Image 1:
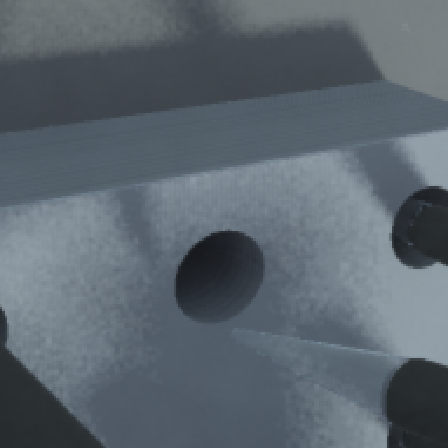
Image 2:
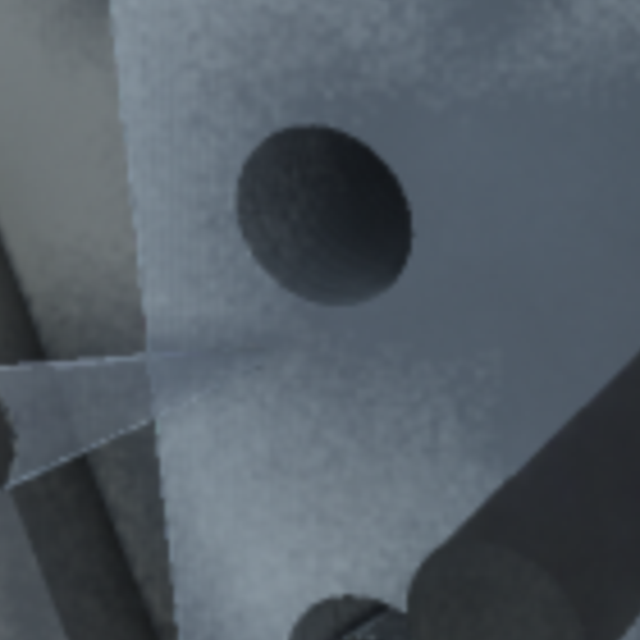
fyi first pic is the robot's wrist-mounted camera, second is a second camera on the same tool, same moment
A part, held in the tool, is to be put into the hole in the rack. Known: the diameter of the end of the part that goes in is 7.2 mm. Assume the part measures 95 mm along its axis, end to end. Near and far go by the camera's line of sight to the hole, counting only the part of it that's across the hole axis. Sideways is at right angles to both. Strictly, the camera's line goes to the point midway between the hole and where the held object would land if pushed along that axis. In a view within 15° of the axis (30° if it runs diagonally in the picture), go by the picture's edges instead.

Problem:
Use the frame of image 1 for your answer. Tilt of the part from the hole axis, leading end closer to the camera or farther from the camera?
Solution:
Closer
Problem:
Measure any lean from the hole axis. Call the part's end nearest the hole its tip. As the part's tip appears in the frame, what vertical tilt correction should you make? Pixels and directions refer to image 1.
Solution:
Tip tilted up
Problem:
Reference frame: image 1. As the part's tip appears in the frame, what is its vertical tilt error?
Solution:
Tip tilted down
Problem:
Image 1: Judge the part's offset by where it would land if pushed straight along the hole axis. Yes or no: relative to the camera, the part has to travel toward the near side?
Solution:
No
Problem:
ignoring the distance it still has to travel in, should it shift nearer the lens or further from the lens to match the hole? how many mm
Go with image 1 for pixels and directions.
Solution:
further from the lens, 3.2 mm
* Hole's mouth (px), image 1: [220, 277]
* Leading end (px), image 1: [235, 333]
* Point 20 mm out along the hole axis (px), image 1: [294, 326]
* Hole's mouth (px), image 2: [322, 215]
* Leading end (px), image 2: [256, 357]
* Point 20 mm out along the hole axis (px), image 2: [197, 293]
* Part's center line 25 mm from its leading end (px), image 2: [32, 416]
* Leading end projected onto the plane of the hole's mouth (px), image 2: [347, 294]
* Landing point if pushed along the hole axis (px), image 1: [181, 295]
